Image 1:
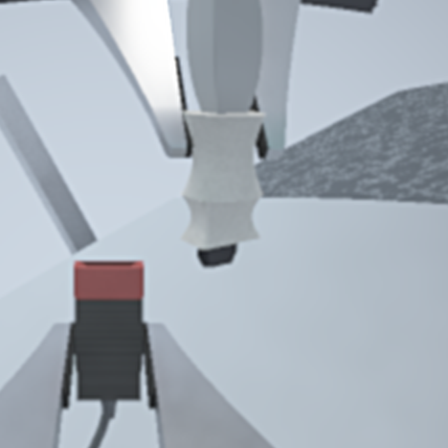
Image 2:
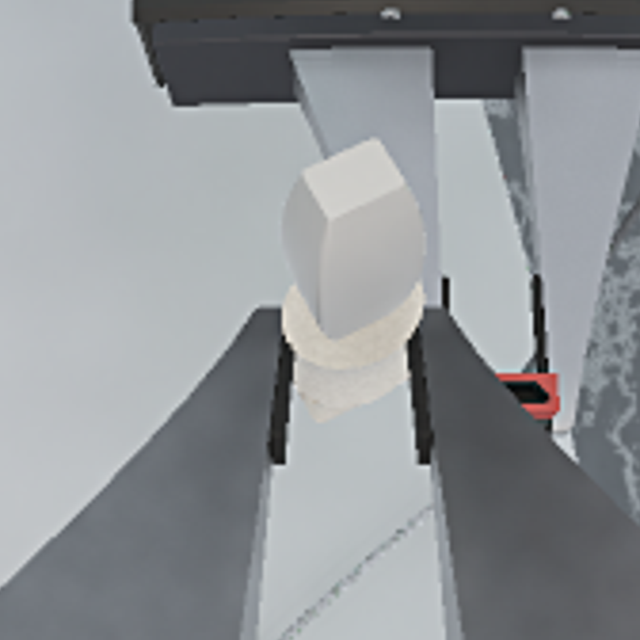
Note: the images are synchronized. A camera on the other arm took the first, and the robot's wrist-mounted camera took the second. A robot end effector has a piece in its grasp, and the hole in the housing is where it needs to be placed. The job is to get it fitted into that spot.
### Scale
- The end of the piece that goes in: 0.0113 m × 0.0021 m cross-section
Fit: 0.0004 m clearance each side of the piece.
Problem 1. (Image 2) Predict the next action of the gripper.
Swing the piece's back end 5° down in the image, pivoting on its tip. Twist it 28° clockwise, as seen from its back end. Shift the piece 24 mm right and 1 mm down in the image. Then slide it straight in.
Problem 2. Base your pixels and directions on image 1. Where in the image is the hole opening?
(108, 263)
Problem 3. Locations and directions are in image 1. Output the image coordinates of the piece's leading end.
(219, 264)
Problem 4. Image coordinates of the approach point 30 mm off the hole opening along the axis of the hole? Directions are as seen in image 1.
(108, 126)
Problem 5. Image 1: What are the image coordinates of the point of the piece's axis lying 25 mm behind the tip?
(223, 152)
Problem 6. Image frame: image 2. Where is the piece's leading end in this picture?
(352, 386)
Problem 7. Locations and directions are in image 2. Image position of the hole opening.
(510, 392)
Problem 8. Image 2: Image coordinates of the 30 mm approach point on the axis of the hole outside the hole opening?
(539, 343)
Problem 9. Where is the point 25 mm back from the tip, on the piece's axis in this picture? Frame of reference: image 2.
(352, 331)
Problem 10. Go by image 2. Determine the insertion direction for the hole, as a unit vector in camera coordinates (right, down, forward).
[0.04, 0.29, 0.96]
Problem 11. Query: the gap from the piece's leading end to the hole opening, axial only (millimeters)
0
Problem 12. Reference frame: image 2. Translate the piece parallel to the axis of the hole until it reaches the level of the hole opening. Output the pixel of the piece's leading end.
(352, 387)
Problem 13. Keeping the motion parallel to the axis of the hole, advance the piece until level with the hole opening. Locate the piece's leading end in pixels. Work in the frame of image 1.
(219, 266)
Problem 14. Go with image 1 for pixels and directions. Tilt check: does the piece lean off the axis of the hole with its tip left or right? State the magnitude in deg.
1° right
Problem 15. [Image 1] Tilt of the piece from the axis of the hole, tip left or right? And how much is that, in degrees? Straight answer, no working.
1° right
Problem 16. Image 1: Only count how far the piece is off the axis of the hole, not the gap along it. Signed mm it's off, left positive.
-24 mm
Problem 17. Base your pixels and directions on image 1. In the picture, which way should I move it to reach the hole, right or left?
left
